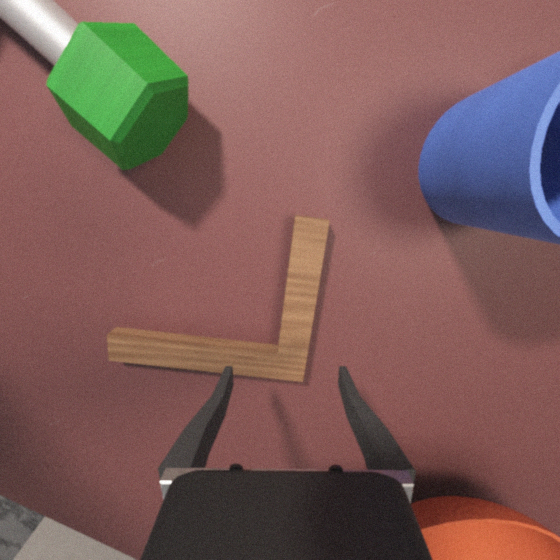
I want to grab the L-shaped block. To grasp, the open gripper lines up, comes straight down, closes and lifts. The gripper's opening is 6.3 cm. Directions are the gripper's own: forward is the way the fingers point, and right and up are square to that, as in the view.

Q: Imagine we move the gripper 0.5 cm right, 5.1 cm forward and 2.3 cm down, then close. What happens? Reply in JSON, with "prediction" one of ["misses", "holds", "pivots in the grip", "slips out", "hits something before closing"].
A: {"prediction": "hits something before closing"}
